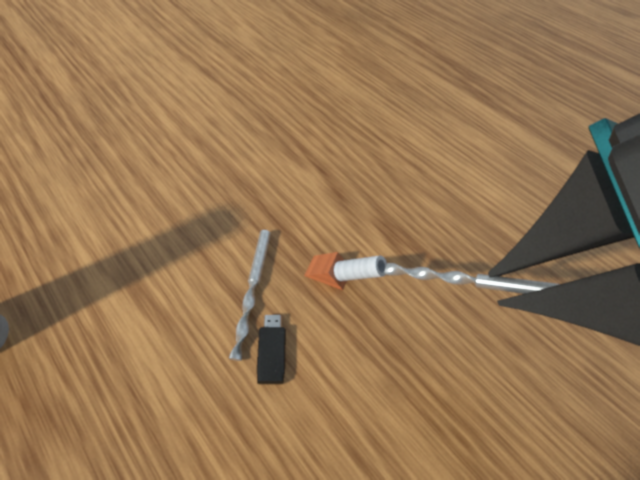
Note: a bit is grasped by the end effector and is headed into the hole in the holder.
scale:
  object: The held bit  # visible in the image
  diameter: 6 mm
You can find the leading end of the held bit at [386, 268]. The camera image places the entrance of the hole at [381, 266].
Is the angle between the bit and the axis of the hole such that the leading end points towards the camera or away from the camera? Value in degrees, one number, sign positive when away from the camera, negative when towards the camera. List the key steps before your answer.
If it were straight, the bit would be seen about 58° from end-on
It's seen about 70° from end-on
Its tail end leans 70 - 58 = 12° away from the camera, so its leading end points towards the camera
So: -12

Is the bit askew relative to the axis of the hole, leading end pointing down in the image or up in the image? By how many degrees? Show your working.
Leading end at [386, 268]
50 mm back along its center line: [499, 283]
If it were straight, that would be at [493, 256]
The difference has a component of 28.9 px down in the image
At about 2.46 px/mm, that's 28.9 / 2.46 = 11.7 mm
Its tail end leans asin(11.7 / 50) = 14° that way, so its leading end points up in the image
So: up, 14°

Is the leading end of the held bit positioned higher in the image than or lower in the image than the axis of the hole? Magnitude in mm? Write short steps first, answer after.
Leading end at [386, 268], hole at [381, 266]
Gap along the axis ≈ 2.5 mm
Pushed straight in, it lands at [382, 269]
Its miss has a component of 3.0 px down in the image
Scale that way ≈ 2.09 px/mm
Offset = 3.0 / 2.09 = 1.4 mm
So: lower, 1.4 mm

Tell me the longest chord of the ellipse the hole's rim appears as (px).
13 px

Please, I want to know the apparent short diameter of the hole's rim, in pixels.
7 px

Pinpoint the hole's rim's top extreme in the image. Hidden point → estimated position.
[380, 259]

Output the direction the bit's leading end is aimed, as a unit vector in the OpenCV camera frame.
[-0.86, -0.10, 0.50]

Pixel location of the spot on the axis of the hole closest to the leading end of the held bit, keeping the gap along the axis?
[385, 265]

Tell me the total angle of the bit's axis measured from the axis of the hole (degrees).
18°
